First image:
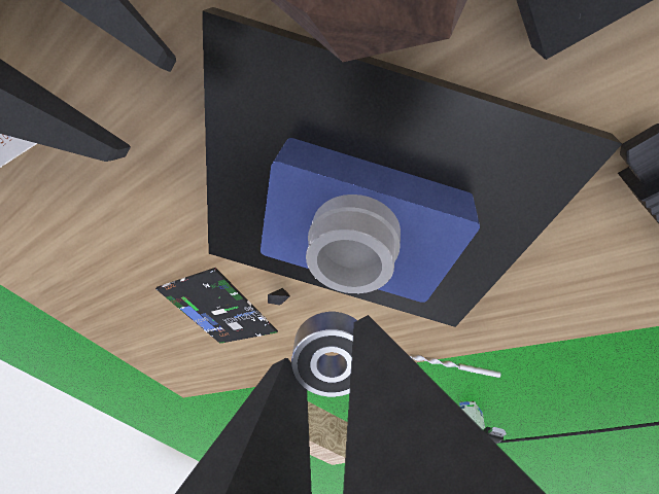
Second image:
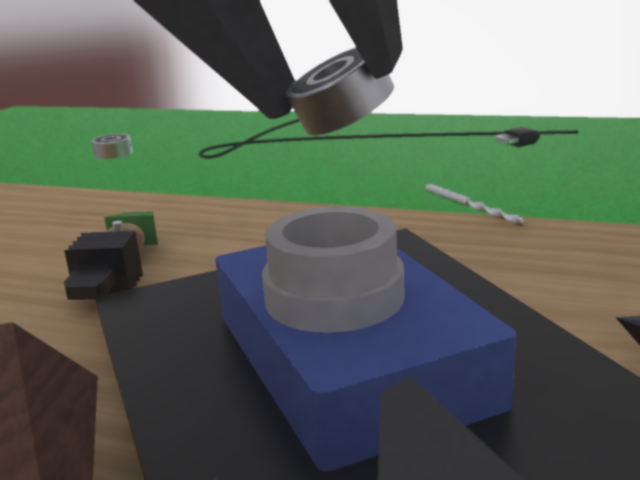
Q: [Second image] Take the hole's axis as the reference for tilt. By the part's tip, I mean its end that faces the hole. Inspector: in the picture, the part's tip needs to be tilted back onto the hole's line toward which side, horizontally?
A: Left
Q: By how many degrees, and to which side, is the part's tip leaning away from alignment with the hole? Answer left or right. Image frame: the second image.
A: 24 degrees, right
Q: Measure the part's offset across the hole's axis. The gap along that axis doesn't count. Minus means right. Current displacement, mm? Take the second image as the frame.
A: -7.4 mm
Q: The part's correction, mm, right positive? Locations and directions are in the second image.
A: -7.4 mm
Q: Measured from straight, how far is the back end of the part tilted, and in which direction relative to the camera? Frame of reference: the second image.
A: 6°, toward the camera
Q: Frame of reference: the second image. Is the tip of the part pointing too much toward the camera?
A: No
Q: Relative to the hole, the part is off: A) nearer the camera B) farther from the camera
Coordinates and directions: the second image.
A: B
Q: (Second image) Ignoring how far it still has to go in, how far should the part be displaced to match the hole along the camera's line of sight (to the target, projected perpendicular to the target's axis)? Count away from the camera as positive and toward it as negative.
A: -3.7 mm
